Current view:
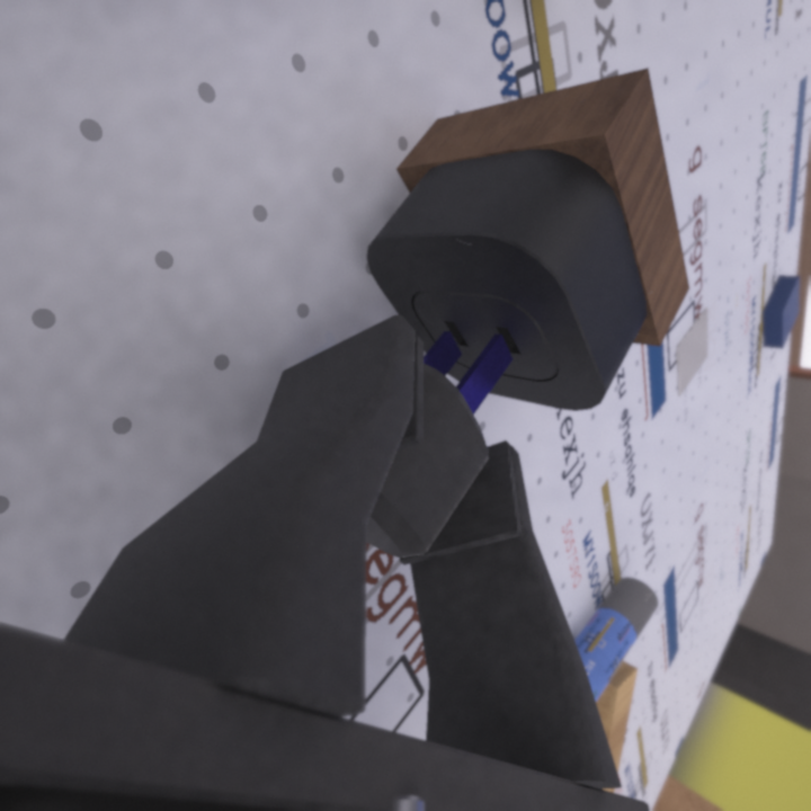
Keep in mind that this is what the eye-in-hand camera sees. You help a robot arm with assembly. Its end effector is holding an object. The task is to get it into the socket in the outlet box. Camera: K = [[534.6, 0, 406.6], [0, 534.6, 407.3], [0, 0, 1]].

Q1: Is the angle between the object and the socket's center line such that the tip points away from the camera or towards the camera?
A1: Away
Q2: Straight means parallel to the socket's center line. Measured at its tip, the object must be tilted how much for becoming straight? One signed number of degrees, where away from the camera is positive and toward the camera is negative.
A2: -6°
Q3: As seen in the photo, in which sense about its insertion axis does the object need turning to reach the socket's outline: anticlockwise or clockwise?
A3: clockwise
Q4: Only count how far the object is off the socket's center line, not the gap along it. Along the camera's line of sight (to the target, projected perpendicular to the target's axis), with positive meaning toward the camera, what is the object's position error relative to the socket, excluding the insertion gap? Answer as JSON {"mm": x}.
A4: {"mm": -2}
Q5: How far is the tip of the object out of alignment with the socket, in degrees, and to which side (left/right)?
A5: 4 degrees, right
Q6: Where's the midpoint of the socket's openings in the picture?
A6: [481, 337]
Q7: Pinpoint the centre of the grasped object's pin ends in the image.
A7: [478, 343]
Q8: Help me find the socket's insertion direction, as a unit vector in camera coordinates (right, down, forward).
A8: [0.53, -0.79, 0.31]
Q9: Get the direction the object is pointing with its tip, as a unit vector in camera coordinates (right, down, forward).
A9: [0.56, -0.72, 0.40]
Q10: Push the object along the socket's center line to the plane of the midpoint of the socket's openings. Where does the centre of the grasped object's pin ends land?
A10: [480, 340]
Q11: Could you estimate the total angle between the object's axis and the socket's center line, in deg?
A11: 7
